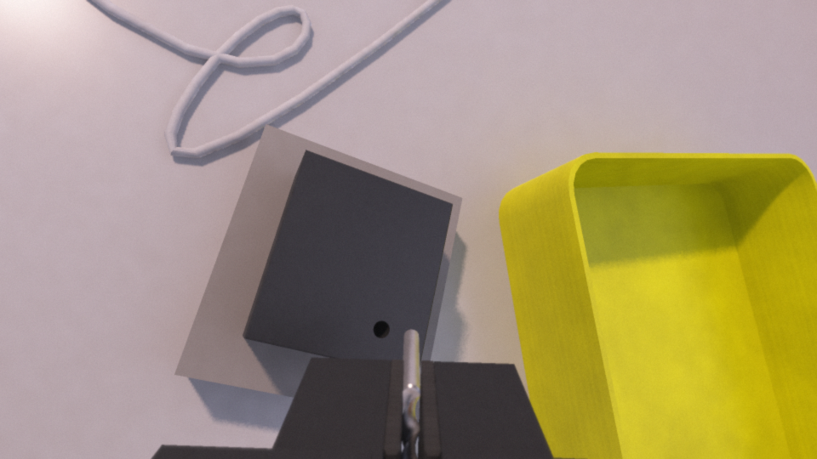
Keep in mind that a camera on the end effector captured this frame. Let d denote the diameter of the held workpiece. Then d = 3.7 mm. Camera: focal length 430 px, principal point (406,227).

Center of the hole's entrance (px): (381,329)
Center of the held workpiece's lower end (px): (411,335)
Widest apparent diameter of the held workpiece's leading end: 15 px
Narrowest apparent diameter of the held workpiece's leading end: 13 px
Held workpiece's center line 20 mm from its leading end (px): (411,383)
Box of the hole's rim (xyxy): [373, 320, 389, 338]
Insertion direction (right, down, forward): [-0.37, 0.20, 0.91]
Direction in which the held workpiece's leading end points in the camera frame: [0.02, -0.24, 0.97]
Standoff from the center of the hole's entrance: 26.3 mm
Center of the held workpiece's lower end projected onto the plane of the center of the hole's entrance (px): (378,333)

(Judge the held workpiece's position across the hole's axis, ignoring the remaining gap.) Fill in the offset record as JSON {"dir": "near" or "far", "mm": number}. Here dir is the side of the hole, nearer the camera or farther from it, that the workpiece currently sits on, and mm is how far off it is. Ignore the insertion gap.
{"dir": "near", "mm": 0.9}

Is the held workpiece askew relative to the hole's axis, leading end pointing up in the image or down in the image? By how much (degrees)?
28° up

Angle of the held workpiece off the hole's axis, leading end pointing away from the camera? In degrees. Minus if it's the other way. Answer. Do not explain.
21
